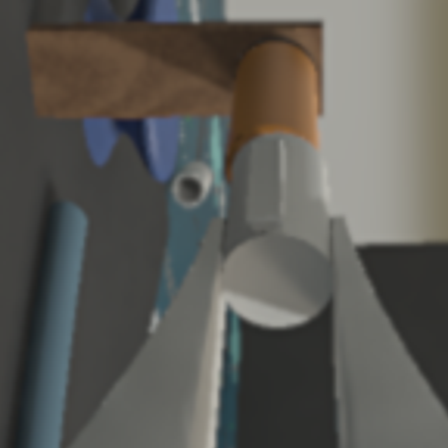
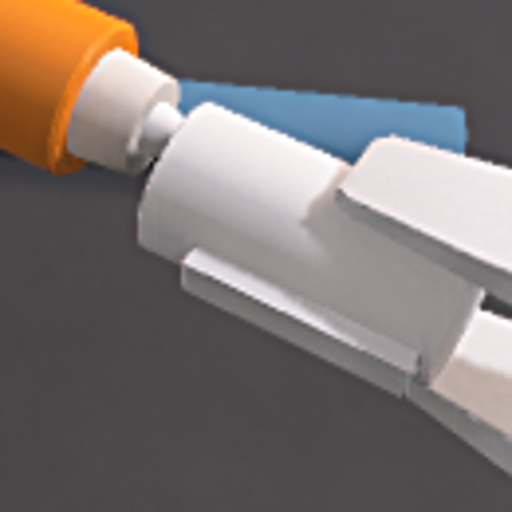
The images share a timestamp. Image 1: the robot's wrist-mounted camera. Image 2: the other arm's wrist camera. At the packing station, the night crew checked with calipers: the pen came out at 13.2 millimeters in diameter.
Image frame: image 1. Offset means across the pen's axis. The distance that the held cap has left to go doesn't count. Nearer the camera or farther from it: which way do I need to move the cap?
Farther from it.
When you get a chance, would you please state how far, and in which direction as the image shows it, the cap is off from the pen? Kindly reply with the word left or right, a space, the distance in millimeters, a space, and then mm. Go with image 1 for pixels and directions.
right 1.5 mm
